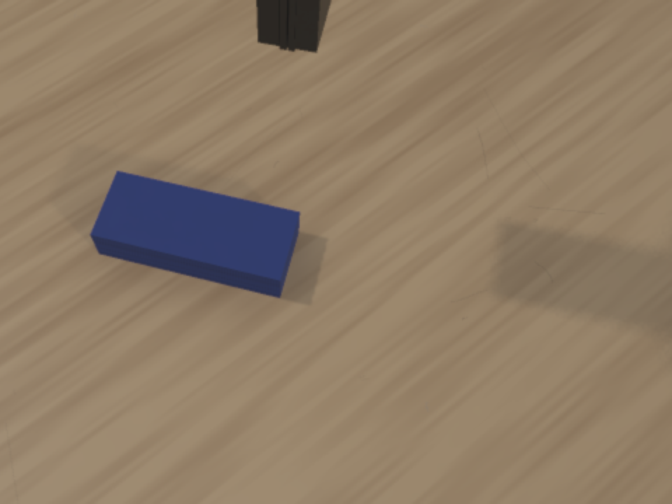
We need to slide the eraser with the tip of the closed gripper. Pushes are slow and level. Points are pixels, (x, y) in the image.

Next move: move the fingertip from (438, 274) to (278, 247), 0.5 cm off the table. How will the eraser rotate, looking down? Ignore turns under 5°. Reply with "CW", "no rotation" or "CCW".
no rotation
